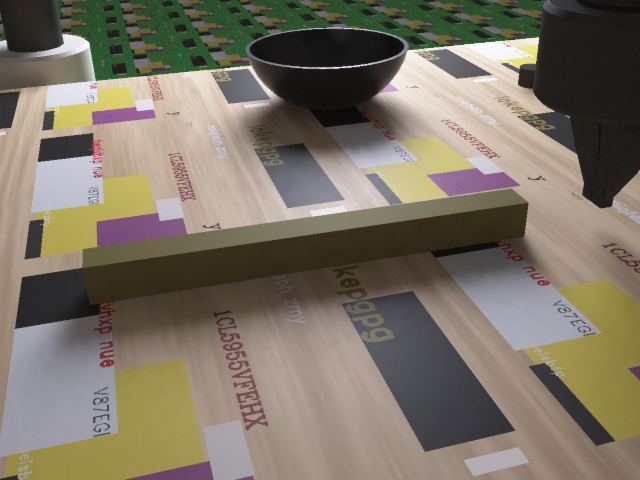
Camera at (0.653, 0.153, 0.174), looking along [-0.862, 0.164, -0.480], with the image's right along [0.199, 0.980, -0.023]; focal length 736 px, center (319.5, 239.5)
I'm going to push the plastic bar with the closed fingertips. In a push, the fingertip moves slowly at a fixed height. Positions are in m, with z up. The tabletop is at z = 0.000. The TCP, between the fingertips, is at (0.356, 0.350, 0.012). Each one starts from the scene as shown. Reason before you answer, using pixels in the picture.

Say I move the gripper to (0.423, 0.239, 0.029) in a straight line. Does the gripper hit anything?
Path of the gripper's tip: (596, 201) to (429, 266)
Height above the table: 0.012 m to 0.029 m
Nothing is in the way.
Answer: No

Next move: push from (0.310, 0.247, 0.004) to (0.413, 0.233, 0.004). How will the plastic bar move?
Center of mass: (316, 242)
Path: (373, 198) to (406, 307)
Looking along the push, its line passes 0.034 m left of the center of mass.
Pushing on the left turns it clockwise.
Answer: It slides, and turns clockwise by about 40° (seen from above).

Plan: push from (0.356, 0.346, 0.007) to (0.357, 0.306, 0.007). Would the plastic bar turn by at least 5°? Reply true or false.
Center of mass: (316, 242)
Path: (588, 210) to (515, 220)
The line of the push goes through the center of mass.
That leaves almost no lever to turn it.
Answer: false

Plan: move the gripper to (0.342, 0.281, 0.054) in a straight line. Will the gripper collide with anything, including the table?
Path of the gripper's tip: (596, 201) to (461, 123)
Height above the table: 0.012 m to 0.054 m
Nothing is in the way.
Answer: No.

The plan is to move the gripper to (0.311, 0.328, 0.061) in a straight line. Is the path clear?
Path of the gripper's tip: (596, 201) to (527, 82)
Height above the table: 0.012 m to 0.061 m
Nothing is in the way.
Answer: Yes.
